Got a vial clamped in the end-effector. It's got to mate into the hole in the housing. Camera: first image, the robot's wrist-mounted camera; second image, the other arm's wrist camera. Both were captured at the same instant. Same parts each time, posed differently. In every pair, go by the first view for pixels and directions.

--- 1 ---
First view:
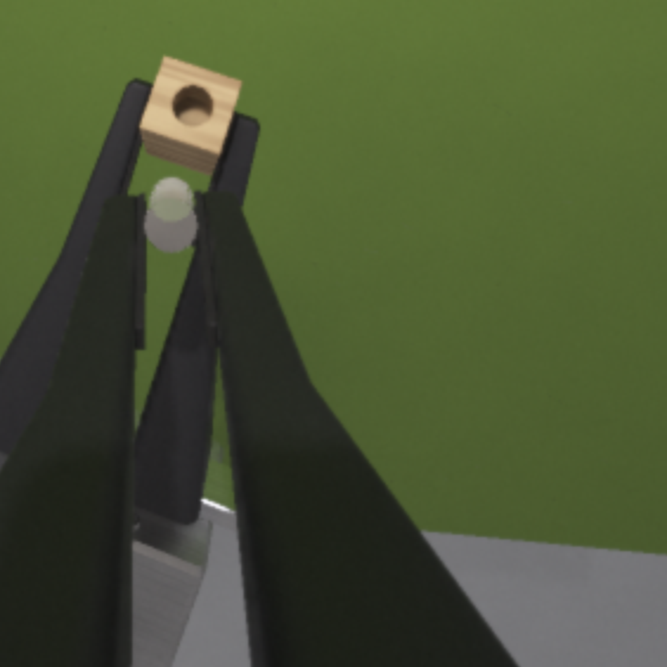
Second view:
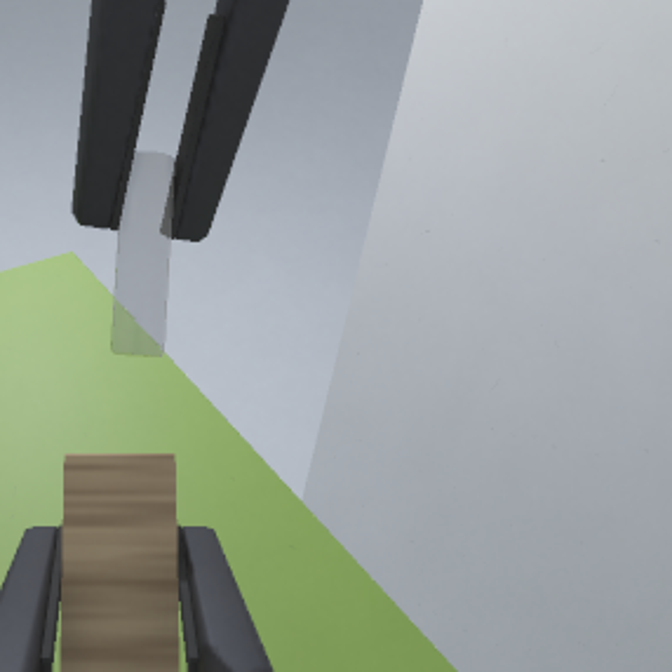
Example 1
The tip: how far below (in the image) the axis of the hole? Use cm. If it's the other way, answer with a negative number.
2.28
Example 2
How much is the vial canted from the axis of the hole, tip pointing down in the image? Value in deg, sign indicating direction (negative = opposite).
-11

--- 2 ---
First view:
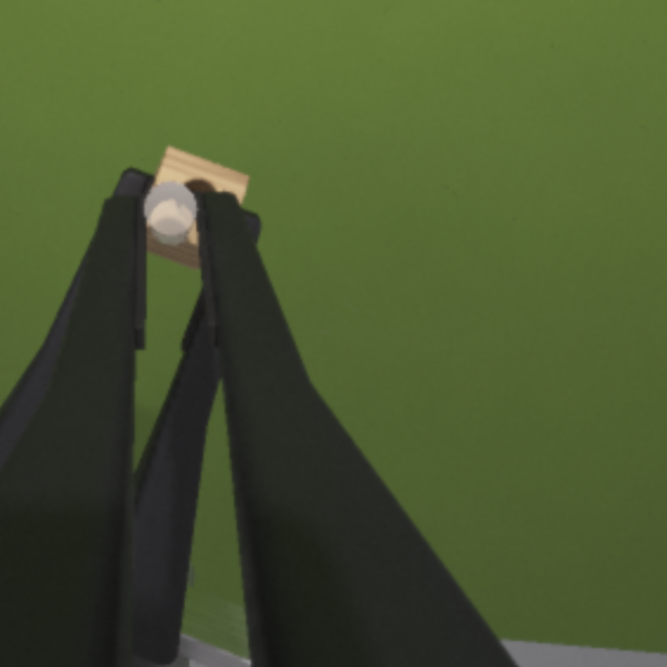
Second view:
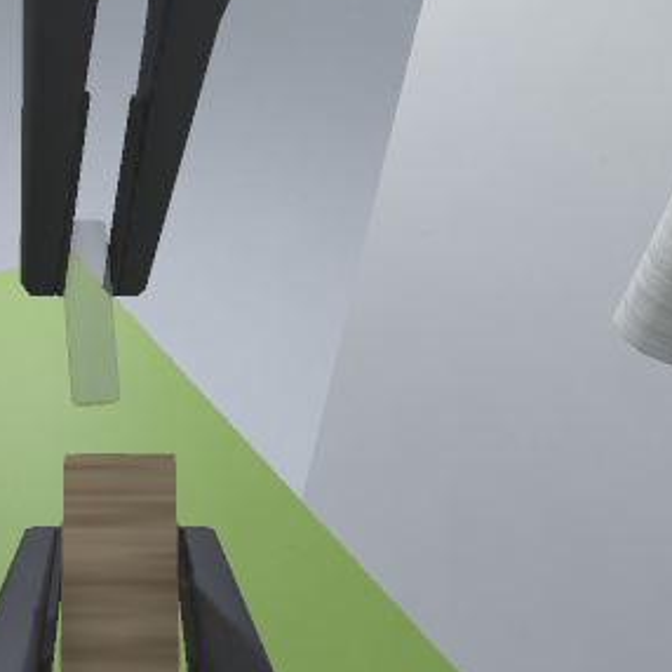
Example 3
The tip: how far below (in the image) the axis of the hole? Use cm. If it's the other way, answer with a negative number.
0.58
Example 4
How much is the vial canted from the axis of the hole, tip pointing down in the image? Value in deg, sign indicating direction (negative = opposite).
-2
